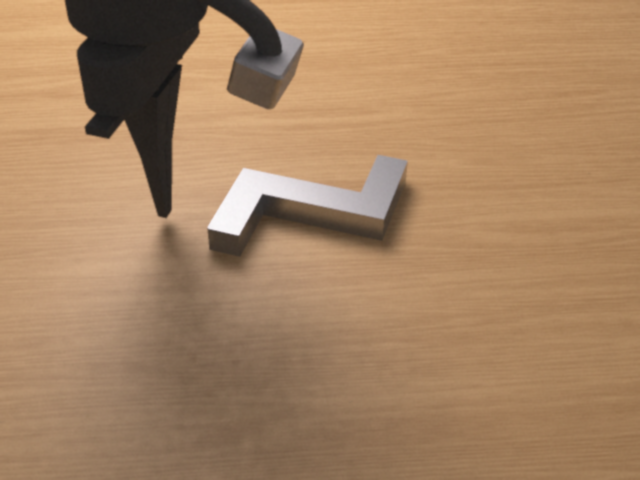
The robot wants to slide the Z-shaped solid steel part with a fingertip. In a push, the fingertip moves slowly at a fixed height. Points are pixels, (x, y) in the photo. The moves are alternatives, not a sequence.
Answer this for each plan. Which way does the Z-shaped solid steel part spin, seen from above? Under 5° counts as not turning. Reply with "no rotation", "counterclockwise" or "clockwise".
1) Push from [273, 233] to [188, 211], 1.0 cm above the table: clockwise
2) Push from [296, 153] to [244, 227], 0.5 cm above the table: counterclockwise
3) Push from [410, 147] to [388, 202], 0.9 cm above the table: clockwise
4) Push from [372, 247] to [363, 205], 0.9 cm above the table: counterclockwise
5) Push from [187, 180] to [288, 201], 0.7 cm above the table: no rotation
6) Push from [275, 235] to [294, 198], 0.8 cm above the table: clockwise
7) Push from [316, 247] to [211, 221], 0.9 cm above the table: clockwise
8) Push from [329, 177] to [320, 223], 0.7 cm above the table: clockwise
